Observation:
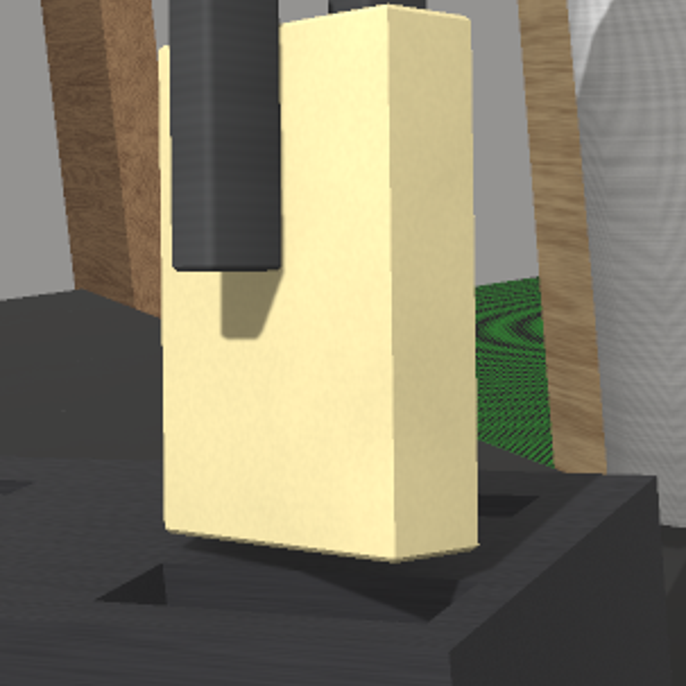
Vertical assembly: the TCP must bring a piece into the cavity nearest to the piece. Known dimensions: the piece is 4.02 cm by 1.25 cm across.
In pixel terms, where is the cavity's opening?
(284, 591)
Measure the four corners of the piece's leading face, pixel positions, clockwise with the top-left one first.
(171, 532), (246, 523), (471, 550), (395, 562)
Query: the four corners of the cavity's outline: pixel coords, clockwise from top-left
(92, 600), (162, 562), (480, 581), (426, 623)
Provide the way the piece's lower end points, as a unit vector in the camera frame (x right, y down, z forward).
[0.01, 1.00, -0.01]
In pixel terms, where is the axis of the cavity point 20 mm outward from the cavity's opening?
(266, 414)
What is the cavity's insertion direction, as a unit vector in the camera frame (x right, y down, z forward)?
[0.08, 0.99, 0.15]
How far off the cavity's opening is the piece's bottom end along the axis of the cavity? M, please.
0.003 m
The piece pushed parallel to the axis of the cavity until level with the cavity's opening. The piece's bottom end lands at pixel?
(316, 567)
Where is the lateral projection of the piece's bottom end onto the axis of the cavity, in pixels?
(281, 564)
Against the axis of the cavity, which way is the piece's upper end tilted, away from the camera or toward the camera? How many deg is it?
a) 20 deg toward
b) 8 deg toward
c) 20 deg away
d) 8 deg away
d
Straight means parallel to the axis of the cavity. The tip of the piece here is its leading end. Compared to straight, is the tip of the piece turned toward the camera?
Yes
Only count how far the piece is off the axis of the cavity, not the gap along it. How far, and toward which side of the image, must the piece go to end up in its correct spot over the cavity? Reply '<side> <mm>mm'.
left 4mm
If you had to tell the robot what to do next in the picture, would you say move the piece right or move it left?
I'd say move it left.
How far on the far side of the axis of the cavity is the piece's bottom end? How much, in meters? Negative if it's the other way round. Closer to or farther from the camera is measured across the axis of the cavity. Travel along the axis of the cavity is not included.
+0.008
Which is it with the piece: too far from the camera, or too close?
Too far from the camera, 8 mm.
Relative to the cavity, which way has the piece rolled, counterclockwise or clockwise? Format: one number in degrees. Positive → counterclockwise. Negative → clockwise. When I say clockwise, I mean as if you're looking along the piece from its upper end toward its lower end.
-20
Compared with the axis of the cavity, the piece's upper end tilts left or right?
Right
